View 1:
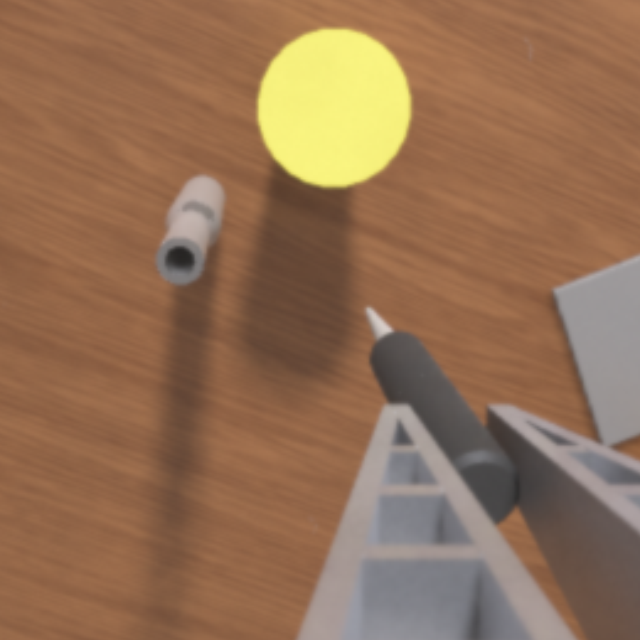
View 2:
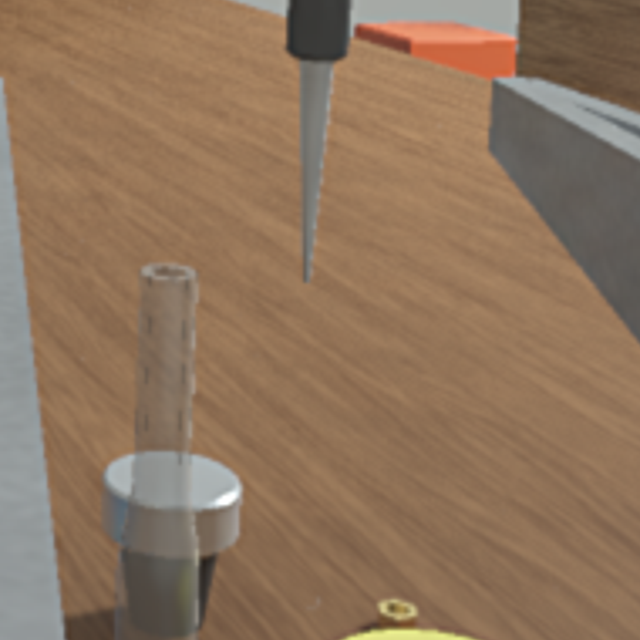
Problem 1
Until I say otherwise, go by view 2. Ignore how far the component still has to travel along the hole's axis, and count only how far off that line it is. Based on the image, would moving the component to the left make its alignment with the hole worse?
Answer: No
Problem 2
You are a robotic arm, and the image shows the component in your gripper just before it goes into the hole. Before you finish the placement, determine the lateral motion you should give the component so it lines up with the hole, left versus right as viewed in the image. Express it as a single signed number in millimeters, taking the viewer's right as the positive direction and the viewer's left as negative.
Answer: -24.4 mm
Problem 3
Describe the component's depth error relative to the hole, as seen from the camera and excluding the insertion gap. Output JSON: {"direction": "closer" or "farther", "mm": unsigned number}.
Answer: {"direction": "closer", "mm": 35.8}
